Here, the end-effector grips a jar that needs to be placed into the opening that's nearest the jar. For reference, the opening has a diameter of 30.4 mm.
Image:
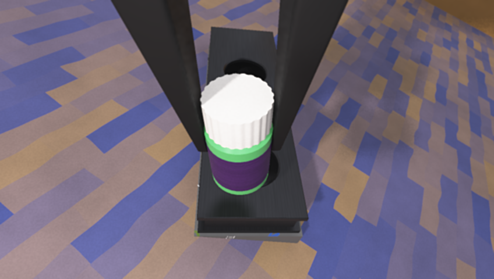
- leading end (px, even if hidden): (240, 171)
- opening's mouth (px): (251, 162)
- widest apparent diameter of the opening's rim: 56 px
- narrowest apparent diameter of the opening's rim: 45 px
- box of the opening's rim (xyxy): [223, 140, 279, 186]
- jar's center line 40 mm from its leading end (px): (237, 106)
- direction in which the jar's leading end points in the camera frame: [0.01, 0.62, 0.79]
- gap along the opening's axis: 21.6 mm
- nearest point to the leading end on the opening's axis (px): (257, 136)
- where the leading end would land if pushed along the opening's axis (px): (236, 195)
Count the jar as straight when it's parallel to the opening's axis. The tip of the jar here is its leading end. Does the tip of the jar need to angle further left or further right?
Further left
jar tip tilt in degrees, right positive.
6.5
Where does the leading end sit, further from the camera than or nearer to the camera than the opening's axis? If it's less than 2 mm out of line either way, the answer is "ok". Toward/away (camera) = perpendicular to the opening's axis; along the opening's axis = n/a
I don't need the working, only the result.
nearer
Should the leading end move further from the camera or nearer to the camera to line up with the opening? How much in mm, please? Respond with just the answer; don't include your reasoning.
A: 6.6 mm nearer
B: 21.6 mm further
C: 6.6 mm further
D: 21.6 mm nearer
B
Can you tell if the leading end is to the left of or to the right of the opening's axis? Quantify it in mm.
left, 4.3 mm
